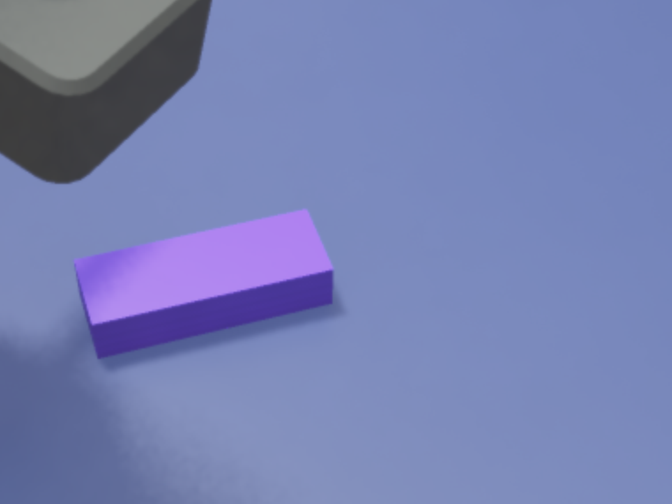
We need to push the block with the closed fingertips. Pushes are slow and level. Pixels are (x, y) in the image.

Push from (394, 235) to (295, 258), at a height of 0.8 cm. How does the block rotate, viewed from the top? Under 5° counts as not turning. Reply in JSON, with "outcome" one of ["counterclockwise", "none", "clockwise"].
{"outcome": "none"}

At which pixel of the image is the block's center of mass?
(205, 282)

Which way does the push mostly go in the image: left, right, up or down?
left
